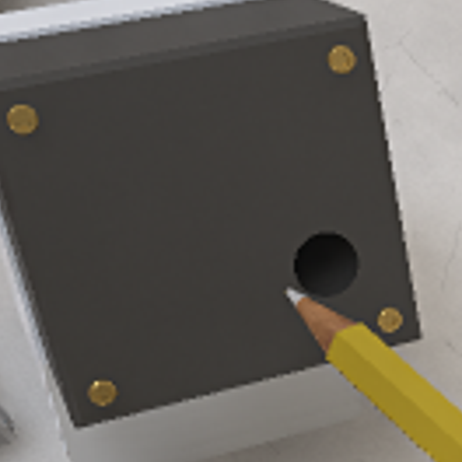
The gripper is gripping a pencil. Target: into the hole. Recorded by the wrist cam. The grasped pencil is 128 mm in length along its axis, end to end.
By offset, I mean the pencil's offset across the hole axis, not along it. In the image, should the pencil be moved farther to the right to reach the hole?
Yes

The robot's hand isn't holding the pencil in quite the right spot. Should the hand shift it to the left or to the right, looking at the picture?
It should shift it to the right.

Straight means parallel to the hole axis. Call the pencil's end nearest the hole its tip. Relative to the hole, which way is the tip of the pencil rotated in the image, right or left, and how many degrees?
Left, 13 degrees

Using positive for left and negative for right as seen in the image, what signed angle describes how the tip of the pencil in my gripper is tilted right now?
13°

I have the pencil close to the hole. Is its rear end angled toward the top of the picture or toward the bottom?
Bottom

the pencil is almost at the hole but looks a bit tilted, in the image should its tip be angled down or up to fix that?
its tip should be angled down.

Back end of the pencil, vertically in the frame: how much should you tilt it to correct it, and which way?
13°, up
